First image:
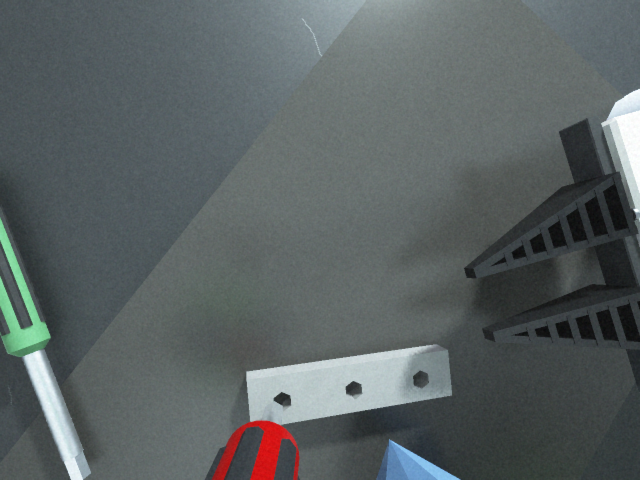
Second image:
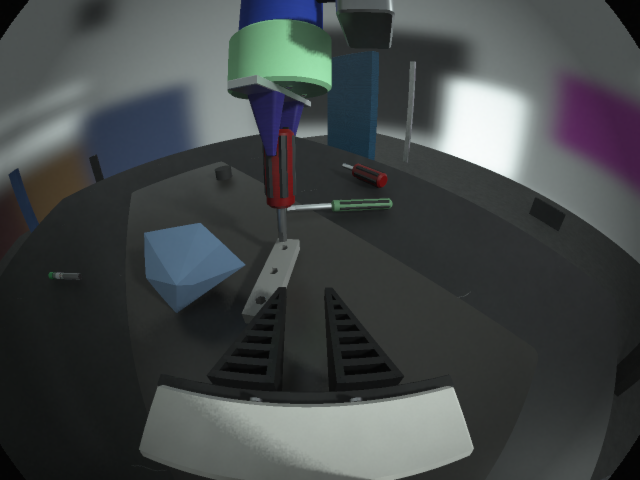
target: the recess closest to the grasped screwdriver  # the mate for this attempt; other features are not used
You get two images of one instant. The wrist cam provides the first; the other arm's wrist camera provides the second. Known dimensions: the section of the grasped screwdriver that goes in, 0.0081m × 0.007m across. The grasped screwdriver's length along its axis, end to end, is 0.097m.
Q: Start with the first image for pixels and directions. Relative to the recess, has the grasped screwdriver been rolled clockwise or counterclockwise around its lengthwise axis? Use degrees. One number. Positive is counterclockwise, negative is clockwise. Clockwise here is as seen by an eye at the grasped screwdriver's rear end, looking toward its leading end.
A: -5
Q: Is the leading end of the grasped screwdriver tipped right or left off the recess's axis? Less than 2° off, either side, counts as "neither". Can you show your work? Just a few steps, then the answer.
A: Leading end at (274, 410)
30 mm back along its center line: (264, 448)
If it were straight, that would be at (280, 445)
The difference has a component of 16.6 px left
At about 3.04 px/mm, that's 16.6 / 3.04 = 5.5 mm
Its rear end leans asin(5.5 / 30) = 11° that way, so its leading end points right
So: Right
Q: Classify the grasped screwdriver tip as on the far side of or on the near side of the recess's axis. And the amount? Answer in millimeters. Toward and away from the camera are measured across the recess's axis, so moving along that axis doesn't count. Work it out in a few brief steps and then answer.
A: The first image: leading end at (274, 410), recess at (282, 401)
The second image: leading end at (282, 240), recess at (283, 247)
Let g be the gap along the axis, d the offset away from the first image's camera, and s the offset to the right in the first image
s ≈ -3.9 mm
In the first image it looks 2.2 mm out along the axis: 0.36 g + 0.93 d + 0.03 s = 2.2
In the second image it looks 6.2 mm out along the axis: 0.81 g + 0.14 d - 0.57 s = 6.2
Solving: g = 4.8 mm, d = 0.6 mm
So: Far side, 0.6 mm
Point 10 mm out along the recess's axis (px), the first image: (284, 411)
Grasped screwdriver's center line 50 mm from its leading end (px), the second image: (280, 186)
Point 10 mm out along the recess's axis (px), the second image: (282, 238)
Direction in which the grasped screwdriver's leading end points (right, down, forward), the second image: [0.00, 0.91, 0.42]
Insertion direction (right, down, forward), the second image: [0.02, 0.81, 0.58]
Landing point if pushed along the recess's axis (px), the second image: (283, 245)
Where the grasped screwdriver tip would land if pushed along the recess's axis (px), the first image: (273, 405)
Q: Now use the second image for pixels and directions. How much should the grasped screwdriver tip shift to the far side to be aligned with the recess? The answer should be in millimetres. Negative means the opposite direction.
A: -4.0
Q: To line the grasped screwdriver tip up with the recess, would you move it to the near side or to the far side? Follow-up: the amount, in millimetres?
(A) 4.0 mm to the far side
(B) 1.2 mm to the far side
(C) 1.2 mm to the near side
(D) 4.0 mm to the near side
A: D
